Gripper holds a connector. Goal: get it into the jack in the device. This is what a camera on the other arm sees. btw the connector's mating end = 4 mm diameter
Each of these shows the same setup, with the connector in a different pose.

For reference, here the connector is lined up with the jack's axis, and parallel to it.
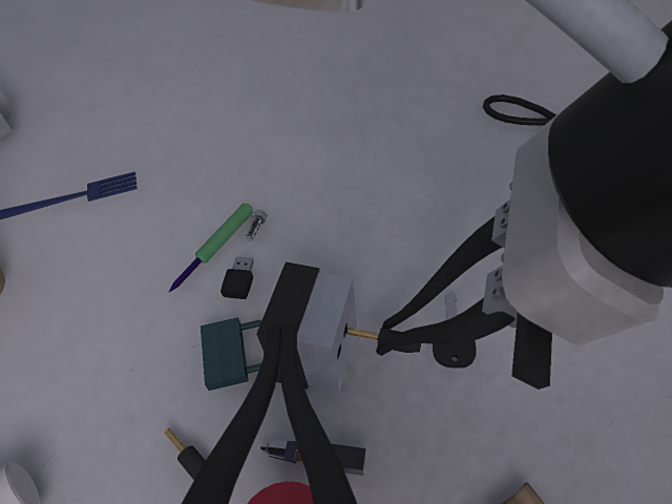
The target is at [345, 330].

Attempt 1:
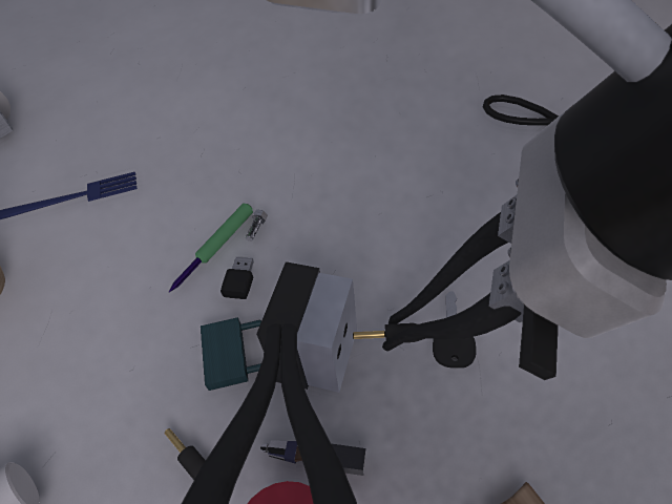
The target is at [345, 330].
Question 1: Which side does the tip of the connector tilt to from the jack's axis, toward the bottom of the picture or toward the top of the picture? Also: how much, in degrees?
14° down
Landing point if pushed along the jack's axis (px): [345, 334]
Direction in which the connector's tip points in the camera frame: [-1.00, 0.06, 0.06]

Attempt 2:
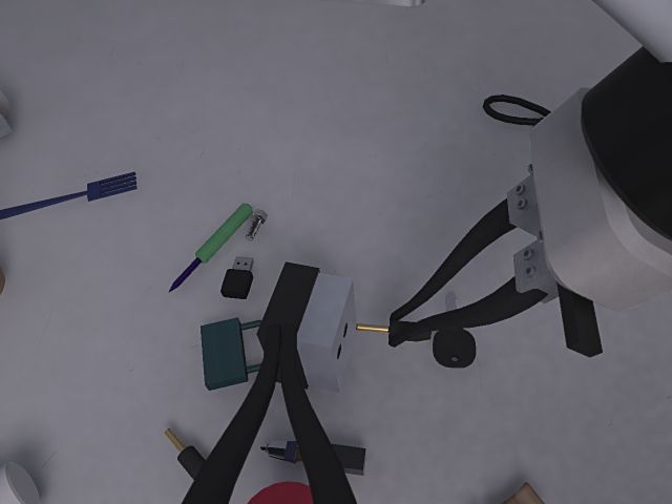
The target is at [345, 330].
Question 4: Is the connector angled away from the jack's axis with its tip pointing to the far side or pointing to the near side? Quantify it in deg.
7° to the near side
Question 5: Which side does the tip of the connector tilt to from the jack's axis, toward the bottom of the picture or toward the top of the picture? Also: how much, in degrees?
7° down
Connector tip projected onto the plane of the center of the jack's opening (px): [347, 324]
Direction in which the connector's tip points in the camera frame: [-0.99, -0.07, 0.08]

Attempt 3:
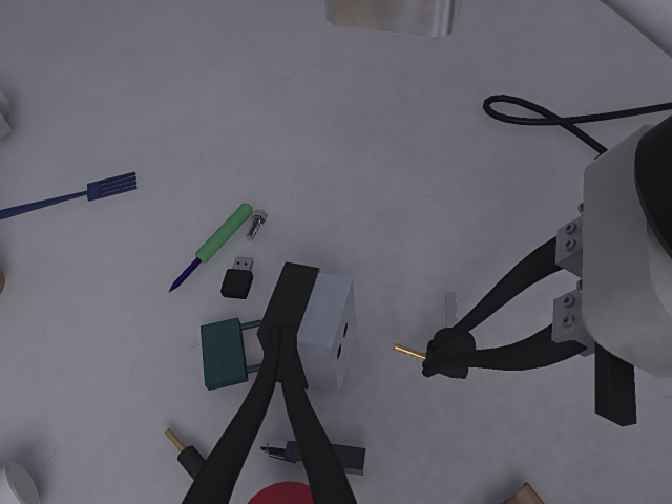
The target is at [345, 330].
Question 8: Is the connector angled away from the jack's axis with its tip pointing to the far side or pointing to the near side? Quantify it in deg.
14° to the near side
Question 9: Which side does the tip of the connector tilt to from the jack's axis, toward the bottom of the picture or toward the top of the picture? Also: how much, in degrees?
8° up
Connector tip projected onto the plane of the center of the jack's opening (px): [342, 335]
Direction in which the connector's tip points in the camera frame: [-0.94, -0.34, -0.01]

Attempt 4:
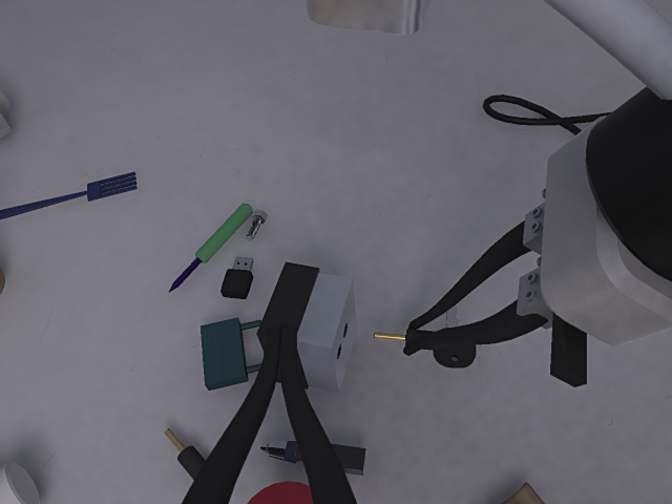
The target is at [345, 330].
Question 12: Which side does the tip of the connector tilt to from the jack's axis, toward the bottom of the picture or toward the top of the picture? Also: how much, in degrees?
6° down
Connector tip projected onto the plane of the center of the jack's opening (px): [348, 330]
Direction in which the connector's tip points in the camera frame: [-0.99, -0.08, 0.09]

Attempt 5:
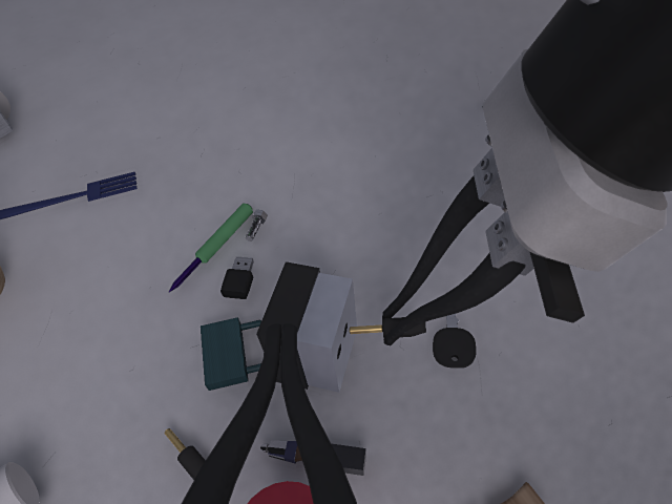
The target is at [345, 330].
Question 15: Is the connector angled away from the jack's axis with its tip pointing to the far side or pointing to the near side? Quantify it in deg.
4° to the near side
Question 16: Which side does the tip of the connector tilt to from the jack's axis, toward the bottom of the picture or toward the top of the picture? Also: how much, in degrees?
15° down
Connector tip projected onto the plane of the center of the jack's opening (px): [343, 329]
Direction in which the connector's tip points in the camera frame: [-0.99, 0.08, 0.11]

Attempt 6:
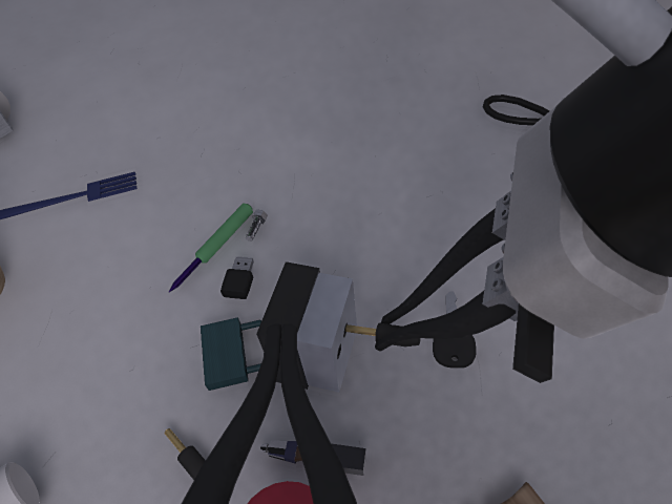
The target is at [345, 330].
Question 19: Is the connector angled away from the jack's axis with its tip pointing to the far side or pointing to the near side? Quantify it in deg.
7° to the far side
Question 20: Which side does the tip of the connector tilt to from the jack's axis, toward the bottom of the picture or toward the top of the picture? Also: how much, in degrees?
3° down
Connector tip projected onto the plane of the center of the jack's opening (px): [345, 328]
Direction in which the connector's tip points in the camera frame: [-0.94, -0.09, 0.32]

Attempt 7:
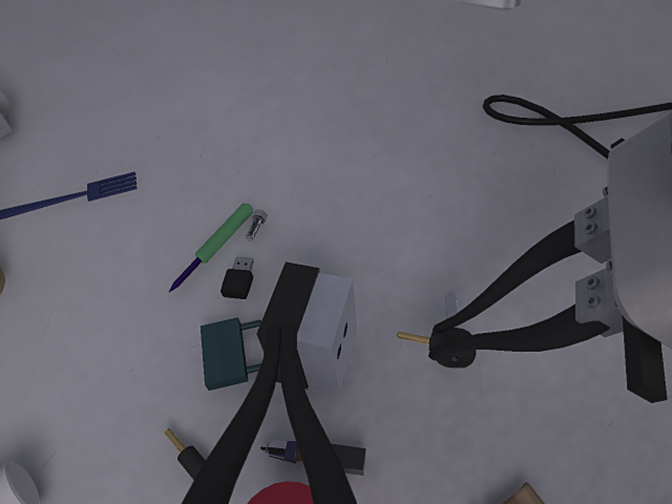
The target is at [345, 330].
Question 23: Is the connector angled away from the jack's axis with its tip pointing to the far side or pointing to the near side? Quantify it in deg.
4° to the far side
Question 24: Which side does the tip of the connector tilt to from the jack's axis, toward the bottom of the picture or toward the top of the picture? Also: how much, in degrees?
0°
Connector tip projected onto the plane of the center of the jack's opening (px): [346, 324]
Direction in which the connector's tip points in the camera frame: [-0.95, -0.16, 0.27]
